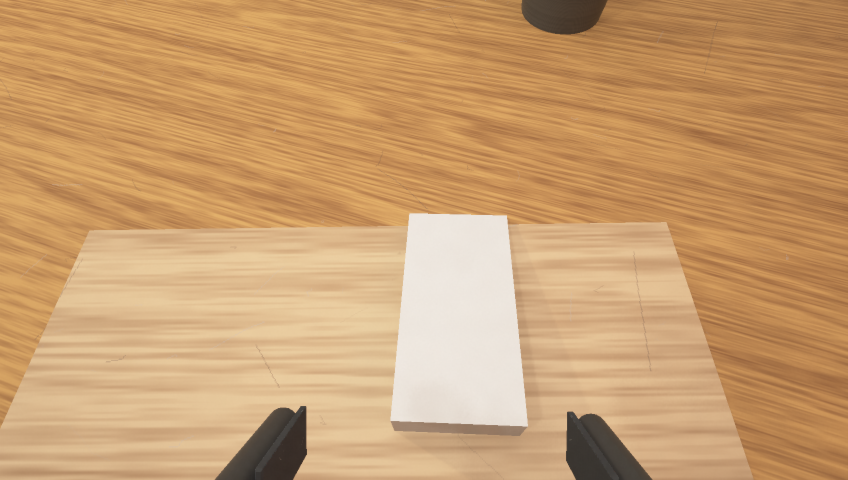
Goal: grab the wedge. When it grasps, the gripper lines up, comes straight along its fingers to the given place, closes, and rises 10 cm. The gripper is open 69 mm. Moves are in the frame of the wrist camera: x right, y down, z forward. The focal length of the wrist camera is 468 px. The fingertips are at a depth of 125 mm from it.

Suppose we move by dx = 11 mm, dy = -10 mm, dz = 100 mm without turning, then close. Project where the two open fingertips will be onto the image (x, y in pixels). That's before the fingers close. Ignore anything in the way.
(381, 324) and (525, 327)

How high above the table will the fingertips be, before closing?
11 mm

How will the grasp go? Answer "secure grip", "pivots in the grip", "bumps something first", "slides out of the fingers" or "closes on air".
secure grip

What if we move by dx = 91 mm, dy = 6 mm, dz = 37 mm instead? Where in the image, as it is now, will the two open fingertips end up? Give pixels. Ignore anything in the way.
(596, 403) and (799, 407)

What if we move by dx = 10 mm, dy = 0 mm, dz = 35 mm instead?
(361, 388) and (563, 392)

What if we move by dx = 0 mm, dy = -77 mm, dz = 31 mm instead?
(329, 162) and (538, 163)

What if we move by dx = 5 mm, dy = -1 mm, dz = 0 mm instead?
(326, 427) and (585, 433)

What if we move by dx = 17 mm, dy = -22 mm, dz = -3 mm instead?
(370, 351) and (636, 356)

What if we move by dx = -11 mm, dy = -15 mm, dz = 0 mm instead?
(267, 373) and (526, 377)
